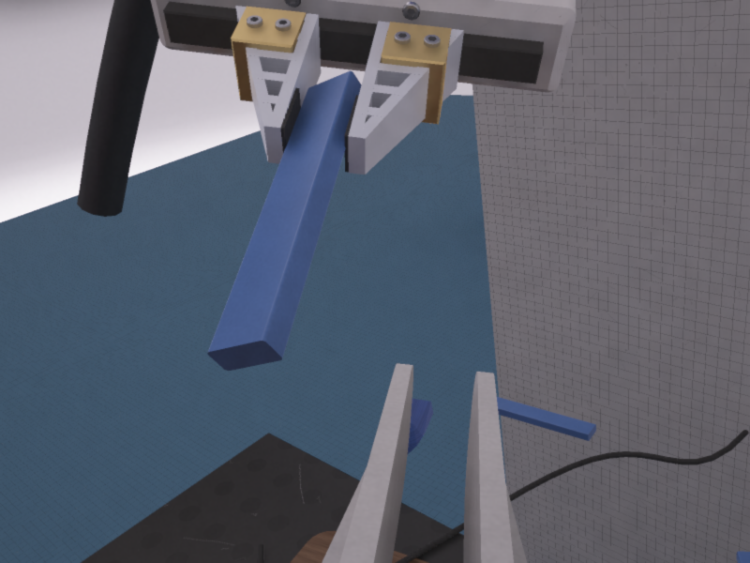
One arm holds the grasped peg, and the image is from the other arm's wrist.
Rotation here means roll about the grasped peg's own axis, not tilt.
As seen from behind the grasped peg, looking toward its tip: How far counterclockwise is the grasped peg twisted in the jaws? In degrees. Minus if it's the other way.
-31
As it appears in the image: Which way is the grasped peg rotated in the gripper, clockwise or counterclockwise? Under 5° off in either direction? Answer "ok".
Counterclockwise
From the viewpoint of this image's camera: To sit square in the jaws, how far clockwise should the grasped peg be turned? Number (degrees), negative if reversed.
31
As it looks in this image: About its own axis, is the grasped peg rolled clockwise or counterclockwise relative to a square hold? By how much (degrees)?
Counterclockwise, 31°
